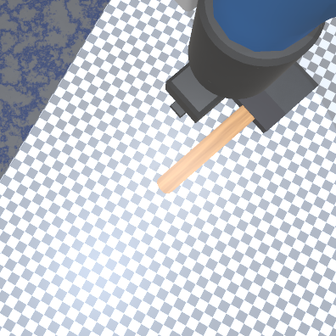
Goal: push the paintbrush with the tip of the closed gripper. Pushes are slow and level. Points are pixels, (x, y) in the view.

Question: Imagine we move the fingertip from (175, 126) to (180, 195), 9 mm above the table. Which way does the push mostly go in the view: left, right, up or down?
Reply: down

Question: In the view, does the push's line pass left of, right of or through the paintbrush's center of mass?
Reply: Left of it

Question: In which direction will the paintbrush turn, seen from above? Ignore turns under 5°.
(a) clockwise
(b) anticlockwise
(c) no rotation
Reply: b
